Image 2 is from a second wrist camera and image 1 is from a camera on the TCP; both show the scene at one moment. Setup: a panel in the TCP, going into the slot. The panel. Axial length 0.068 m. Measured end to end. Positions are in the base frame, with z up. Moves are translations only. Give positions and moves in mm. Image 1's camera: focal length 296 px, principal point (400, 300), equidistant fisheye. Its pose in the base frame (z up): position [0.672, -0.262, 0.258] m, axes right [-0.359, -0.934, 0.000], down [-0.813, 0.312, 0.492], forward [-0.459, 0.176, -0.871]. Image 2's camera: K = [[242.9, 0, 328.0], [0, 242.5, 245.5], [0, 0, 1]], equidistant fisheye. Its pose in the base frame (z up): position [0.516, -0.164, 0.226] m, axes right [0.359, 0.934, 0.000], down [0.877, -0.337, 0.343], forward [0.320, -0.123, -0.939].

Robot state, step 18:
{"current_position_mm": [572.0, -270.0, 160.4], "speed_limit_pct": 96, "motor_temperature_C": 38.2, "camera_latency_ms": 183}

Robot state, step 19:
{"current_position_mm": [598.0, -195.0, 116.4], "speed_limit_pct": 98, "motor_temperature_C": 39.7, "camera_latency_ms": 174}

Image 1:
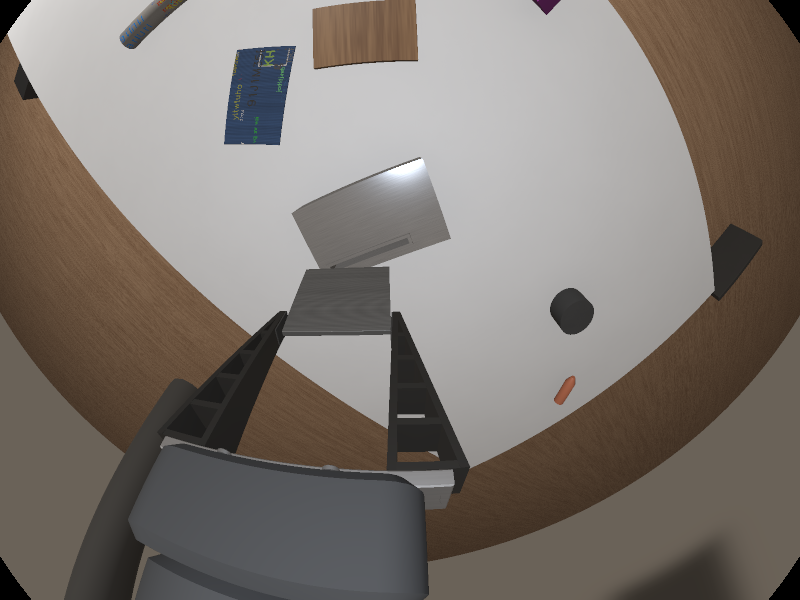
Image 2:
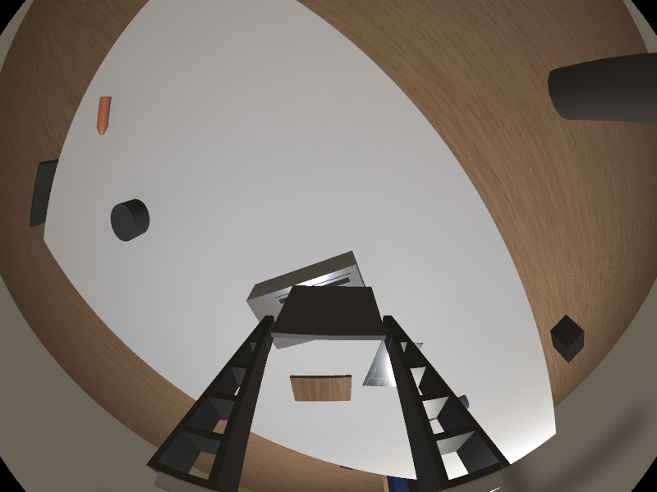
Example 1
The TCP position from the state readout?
[598.0, -195.0, 116.4]
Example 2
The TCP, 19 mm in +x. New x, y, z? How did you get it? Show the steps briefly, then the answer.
Now at [598.0, -195.0, 116.4]
Move by [19.0, 0.0, 0.0]
x: 598.0 + 19.0 = 617.0
y: -195.0 + 0.0 = -195.0
z: 116.4 + 0.0 = 116.4
So: [617.0, -195.0, 116.4]
